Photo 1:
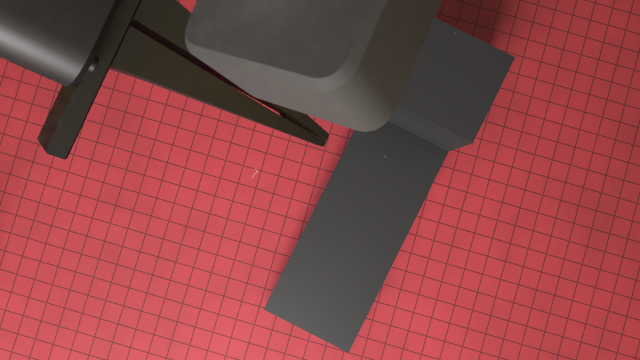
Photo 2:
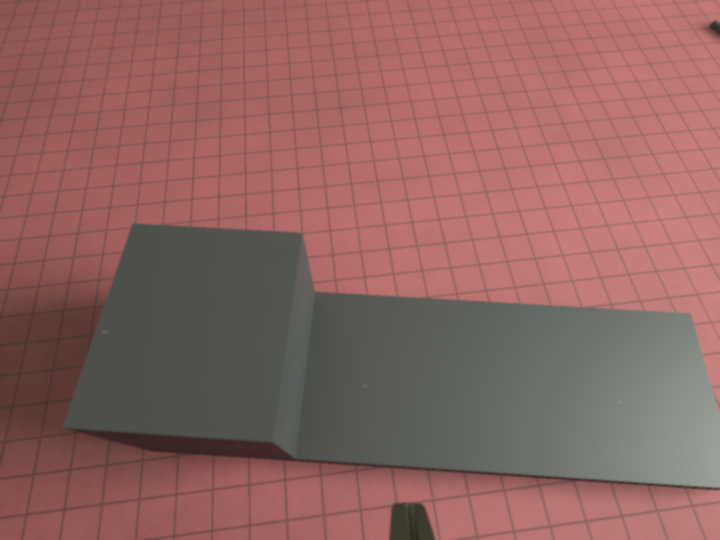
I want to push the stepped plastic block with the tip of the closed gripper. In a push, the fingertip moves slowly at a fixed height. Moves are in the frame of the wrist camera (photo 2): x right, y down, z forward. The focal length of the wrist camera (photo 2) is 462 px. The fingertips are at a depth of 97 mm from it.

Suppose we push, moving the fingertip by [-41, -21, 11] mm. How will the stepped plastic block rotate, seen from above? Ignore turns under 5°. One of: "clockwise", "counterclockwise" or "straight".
clockwise
